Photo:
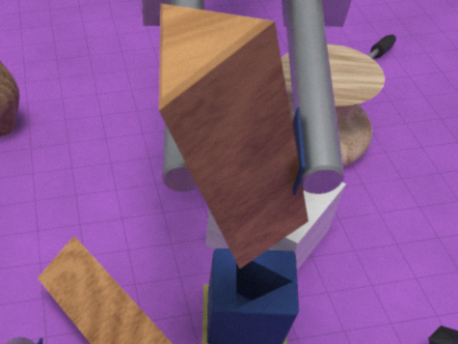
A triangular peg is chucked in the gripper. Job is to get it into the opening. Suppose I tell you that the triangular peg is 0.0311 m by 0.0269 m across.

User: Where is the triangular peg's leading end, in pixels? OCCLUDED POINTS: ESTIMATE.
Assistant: [261, 230]

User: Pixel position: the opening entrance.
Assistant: [255, 280]

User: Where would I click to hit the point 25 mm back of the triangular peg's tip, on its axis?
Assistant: [250, 197]

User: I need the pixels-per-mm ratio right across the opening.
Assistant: 2.1

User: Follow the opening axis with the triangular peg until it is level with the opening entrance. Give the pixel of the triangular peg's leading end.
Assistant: [246, 289]

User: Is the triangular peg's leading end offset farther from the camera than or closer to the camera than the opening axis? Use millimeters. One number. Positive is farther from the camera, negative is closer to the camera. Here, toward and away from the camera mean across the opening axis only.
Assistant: -6.0

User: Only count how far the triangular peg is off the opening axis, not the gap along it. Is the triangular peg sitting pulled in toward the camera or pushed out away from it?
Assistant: Pulled in toward the camera, 6.0 mm.

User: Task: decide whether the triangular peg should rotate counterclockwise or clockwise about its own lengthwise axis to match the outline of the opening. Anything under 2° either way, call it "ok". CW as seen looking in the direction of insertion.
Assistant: ok

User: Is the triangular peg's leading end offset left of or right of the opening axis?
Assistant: left

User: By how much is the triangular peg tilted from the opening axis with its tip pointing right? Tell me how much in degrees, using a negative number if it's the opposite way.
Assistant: 16

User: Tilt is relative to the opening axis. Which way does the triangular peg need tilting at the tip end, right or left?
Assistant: Left

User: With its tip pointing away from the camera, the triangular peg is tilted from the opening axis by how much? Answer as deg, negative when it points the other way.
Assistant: 14

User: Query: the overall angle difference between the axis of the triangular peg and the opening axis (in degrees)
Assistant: 21
